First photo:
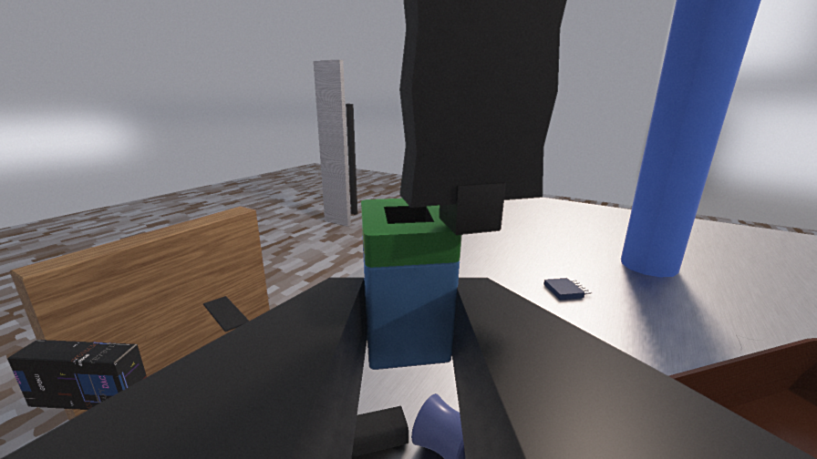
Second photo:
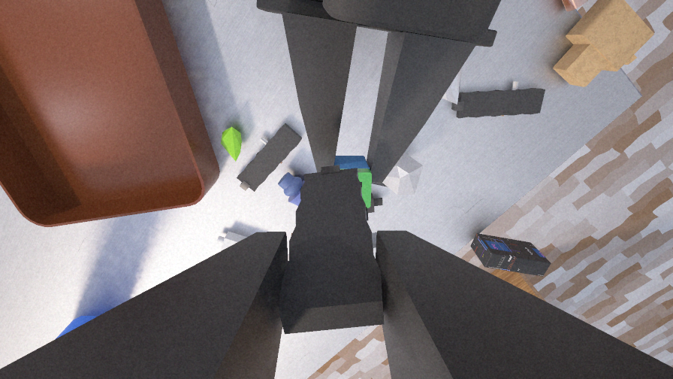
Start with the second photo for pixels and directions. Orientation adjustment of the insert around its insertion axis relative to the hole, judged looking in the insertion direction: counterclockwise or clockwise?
clockwise
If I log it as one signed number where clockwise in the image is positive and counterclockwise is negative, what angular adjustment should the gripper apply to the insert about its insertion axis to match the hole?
7°
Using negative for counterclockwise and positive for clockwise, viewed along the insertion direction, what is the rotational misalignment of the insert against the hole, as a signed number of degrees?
-7°
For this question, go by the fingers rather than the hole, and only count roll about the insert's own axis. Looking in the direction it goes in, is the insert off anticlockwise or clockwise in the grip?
anticlockwise
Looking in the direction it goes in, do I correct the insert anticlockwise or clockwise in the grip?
clockwise
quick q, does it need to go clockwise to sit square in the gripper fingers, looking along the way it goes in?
yes
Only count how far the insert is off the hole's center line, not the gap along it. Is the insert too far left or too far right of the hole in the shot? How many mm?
Left, 8.4 mm
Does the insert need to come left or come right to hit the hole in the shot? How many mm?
Right, 8.4 mm
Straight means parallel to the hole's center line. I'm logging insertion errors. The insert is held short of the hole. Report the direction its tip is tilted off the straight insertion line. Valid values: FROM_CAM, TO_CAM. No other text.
TO_CAM
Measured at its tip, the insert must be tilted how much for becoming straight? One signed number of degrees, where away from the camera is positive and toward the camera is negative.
+4°
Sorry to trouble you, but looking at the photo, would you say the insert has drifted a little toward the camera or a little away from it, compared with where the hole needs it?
toward
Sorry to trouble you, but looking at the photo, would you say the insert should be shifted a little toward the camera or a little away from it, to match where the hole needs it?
away
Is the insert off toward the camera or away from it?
toward
